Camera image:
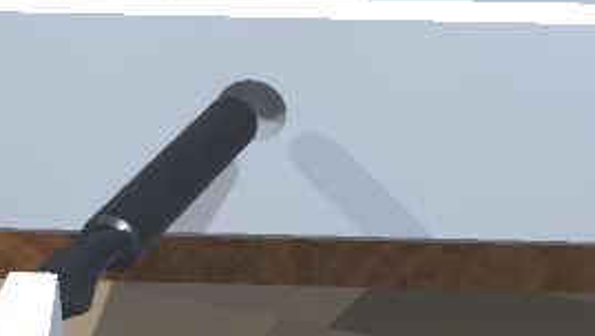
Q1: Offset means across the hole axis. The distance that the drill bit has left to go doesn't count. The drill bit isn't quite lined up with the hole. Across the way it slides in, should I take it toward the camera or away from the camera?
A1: away
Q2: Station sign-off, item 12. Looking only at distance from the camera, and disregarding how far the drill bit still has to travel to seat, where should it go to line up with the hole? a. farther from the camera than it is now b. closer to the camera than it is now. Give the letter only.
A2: a
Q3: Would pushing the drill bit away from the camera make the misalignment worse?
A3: No
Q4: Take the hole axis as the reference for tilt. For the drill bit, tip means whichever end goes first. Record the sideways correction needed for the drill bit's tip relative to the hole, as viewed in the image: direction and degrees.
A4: Left, 13.2°
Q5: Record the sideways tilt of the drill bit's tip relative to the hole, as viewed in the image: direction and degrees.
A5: Right, 13.2°
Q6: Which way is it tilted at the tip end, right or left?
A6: right
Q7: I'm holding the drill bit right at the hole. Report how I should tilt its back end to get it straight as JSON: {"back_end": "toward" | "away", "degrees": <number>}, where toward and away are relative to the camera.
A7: {"back_end": "away", "degrees": 3.6}
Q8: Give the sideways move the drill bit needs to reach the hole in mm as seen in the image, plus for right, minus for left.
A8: +1.3 mm
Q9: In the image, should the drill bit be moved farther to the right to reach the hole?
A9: Yes
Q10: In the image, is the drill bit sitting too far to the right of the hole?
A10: No
